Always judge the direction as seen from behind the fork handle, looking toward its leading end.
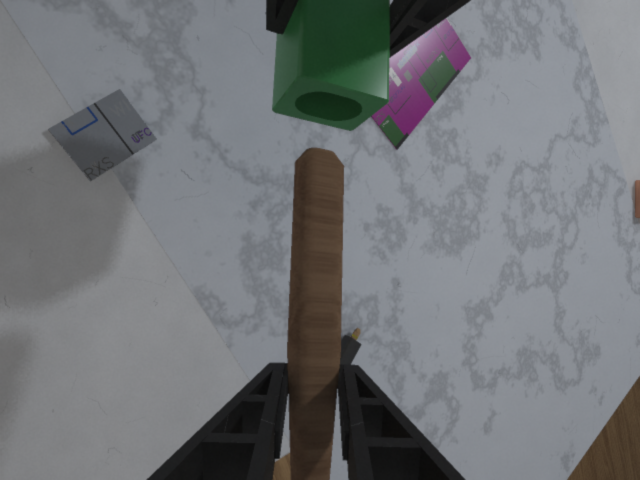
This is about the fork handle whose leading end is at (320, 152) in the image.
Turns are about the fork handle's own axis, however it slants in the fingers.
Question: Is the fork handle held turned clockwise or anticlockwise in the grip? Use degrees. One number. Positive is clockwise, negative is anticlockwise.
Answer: 24.1

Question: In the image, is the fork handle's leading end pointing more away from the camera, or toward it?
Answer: Away

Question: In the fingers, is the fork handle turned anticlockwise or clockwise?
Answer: Clockwise
